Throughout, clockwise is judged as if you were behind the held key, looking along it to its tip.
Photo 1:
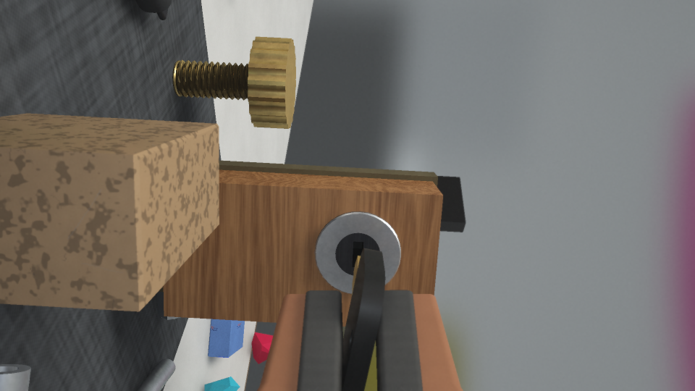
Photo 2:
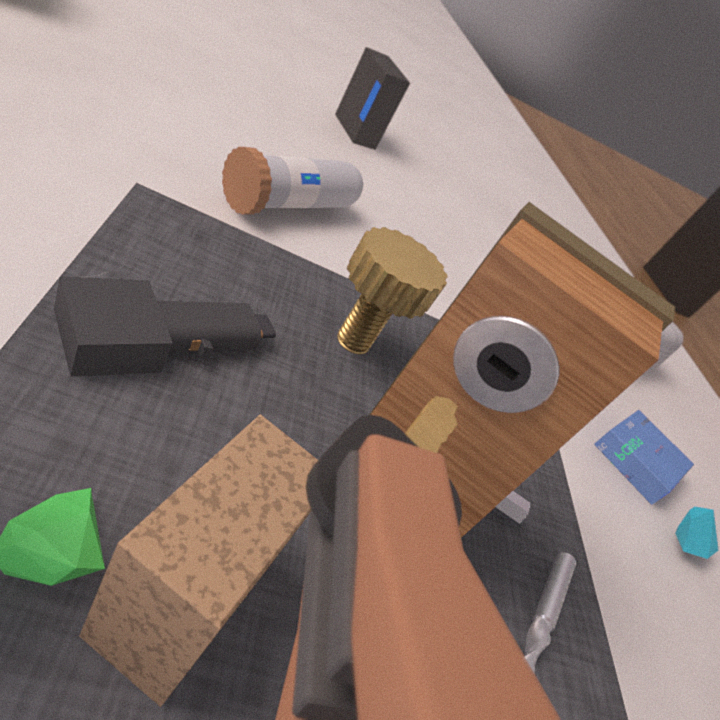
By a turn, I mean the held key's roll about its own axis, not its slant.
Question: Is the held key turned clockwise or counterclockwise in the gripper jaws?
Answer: Clockwise

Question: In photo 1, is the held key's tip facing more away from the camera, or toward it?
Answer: Away
